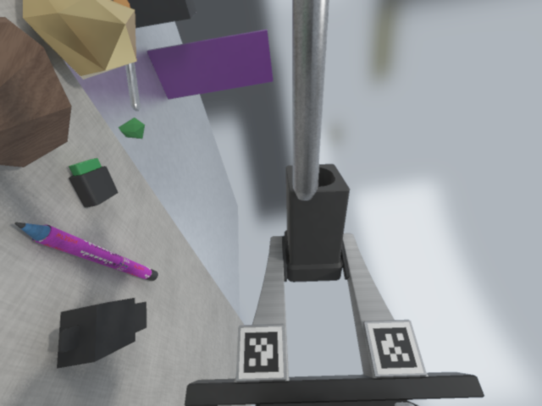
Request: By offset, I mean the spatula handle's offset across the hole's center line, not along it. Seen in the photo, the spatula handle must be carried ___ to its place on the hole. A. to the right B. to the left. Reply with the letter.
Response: A
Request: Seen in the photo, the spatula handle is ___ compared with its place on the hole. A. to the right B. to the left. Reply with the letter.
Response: B
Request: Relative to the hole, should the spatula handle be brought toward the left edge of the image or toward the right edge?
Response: It should be brought toward the right edge.
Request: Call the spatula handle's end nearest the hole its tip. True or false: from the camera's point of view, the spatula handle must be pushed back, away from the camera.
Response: True
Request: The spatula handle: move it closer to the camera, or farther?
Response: Farther
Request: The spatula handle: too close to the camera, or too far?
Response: Too close
